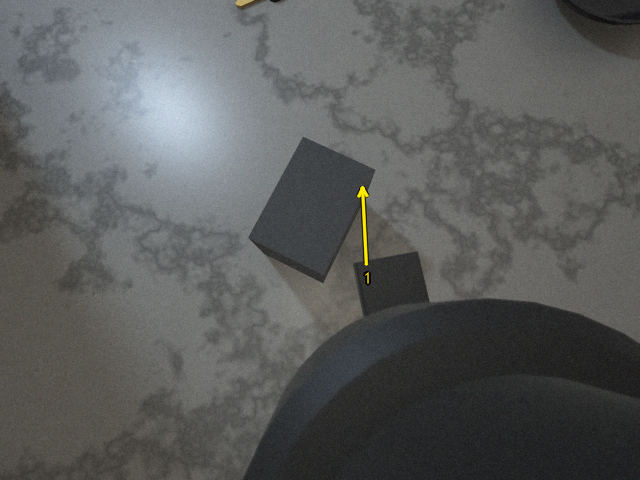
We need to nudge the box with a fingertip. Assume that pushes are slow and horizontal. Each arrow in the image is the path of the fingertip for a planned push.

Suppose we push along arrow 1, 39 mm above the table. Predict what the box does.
It slides, and turns counterclockwise by about 15° (seen from above).
